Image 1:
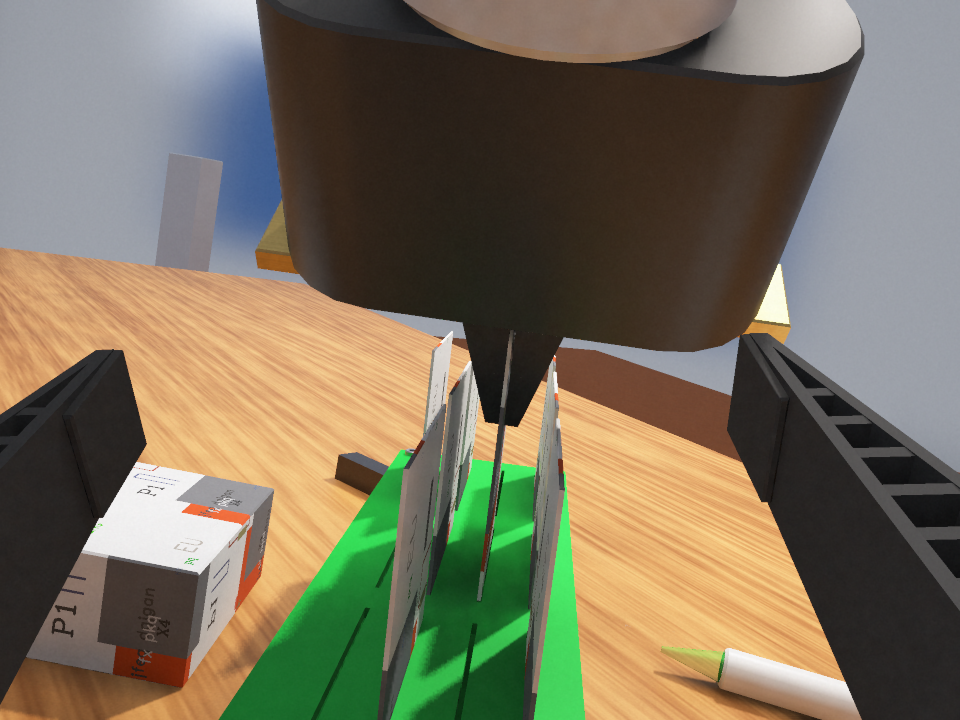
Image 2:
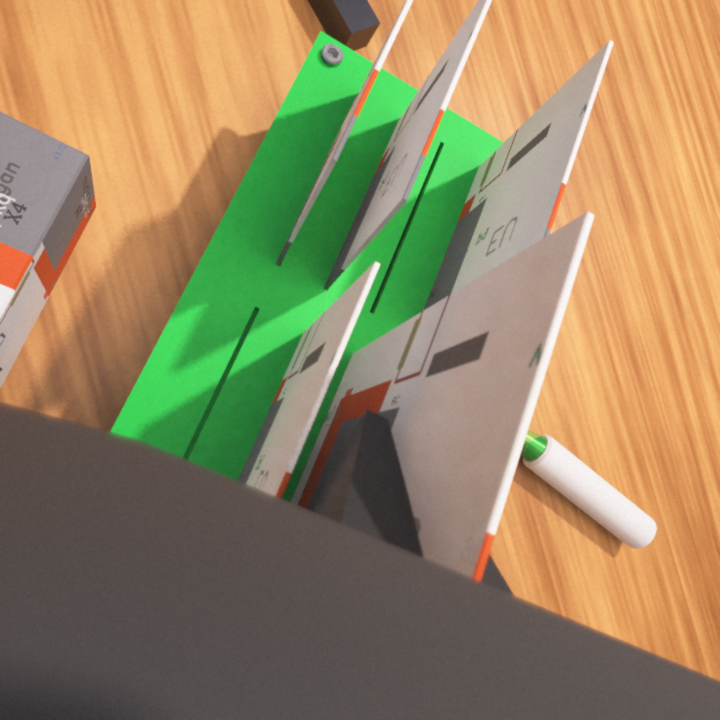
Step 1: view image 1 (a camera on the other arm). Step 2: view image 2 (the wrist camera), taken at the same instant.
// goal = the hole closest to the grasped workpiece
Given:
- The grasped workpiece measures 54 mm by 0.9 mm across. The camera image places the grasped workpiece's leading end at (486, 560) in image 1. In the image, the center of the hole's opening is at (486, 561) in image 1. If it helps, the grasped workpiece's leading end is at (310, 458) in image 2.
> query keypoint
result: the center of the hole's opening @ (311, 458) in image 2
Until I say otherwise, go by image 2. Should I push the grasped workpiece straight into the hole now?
Yes. It's lined up and straight, so slide it straight in.

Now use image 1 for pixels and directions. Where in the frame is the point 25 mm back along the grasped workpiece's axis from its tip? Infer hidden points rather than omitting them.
(496, 475)

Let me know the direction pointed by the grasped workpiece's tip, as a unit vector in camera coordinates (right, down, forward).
[-0.11, 0.98, 0.16]

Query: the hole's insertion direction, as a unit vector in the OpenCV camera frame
[-0.11, 0.98, 0.16]

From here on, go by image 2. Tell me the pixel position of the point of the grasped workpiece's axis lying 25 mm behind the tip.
(340, 457)

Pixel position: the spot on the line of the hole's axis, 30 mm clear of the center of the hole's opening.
(347, 457)

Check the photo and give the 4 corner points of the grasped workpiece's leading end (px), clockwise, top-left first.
(350, 359), (353, 360), (267, 568), (263, 566)

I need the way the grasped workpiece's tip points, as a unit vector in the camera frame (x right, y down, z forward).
[-0.30, 0.17, 0.94]

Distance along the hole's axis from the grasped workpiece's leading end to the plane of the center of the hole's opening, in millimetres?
0.2 mm

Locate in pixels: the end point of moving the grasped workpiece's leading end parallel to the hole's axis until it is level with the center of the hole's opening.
(310, 458)

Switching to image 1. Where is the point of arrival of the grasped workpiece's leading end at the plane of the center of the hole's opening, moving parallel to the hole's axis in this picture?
(486, 561)
